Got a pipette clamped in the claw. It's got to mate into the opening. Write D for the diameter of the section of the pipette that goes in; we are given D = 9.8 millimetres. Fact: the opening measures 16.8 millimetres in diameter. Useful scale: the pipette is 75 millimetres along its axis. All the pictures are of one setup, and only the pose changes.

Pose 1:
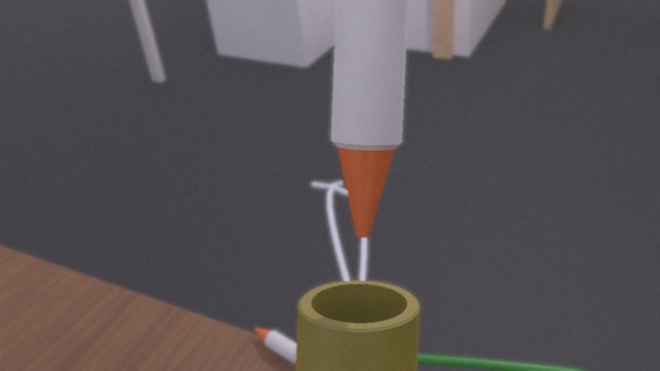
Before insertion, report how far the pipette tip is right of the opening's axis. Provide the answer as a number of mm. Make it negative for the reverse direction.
0.0
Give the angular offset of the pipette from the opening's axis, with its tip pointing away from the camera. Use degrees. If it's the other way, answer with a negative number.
0
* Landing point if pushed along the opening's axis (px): (359, 301)

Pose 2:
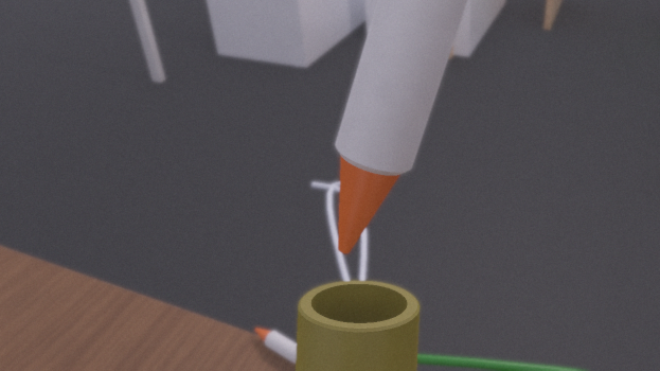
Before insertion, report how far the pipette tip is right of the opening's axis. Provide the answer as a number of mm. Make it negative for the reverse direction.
-3.0
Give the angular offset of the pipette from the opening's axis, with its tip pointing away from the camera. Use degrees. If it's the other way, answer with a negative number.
12
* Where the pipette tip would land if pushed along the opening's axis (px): (340, 322)

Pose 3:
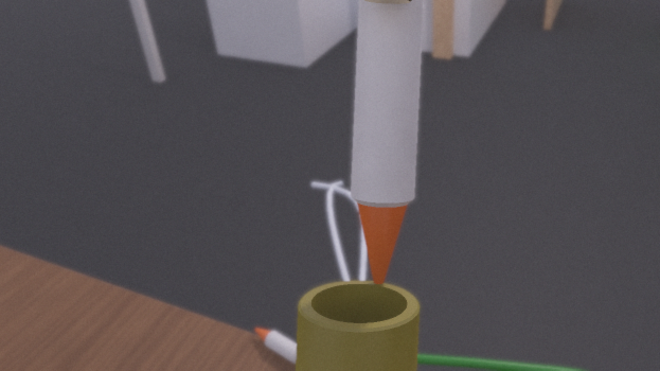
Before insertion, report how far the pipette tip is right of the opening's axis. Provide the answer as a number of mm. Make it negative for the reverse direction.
3.3
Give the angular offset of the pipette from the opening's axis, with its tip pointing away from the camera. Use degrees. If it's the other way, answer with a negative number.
0
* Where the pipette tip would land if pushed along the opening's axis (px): (378, 283)
